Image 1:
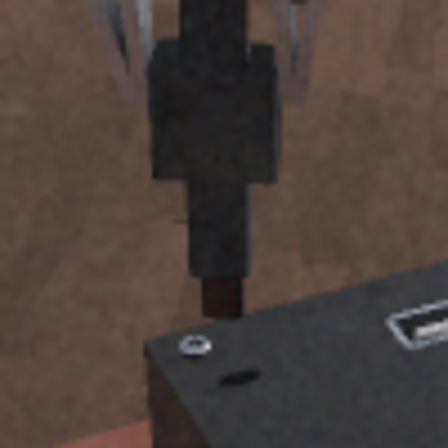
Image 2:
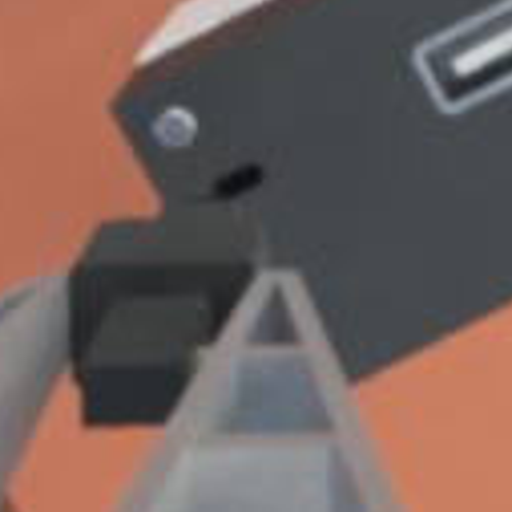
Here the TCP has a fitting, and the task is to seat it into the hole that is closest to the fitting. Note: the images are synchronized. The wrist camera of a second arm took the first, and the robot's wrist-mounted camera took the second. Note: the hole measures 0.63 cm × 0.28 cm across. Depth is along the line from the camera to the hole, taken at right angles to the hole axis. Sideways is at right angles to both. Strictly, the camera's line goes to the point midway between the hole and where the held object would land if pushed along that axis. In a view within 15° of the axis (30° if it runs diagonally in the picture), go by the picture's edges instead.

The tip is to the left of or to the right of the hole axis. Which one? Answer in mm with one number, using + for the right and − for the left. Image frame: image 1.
-1.7

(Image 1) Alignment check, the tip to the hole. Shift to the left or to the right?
right

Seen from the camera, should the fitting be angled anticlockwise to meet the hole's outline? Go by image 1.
Yes

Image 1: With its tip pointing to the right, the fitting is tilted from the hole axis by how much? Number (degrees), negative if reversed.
-1.3

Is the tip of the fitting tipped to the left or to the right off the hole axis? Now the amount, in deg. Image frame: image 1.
1.3° left

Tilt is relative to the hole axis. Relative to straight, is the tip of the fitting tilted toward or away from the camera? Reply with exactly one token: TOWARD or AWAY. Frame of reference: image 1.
TOWARD
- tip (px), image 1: (222, 315)
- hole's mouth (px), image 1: (238, 378)
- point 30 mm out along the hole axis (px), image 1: (229, 193)
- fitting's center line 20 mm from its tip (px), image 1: (219, 186)
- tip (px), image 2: (210, 206)
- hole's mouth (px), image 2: (237, 182)
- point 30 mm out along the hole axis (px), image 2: (203, 270)
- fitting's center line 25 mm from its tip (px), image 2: (181, 277)
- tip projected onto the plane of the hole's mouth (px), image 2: (221, 179)
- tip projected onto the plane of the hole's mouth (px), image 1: (226, 376)
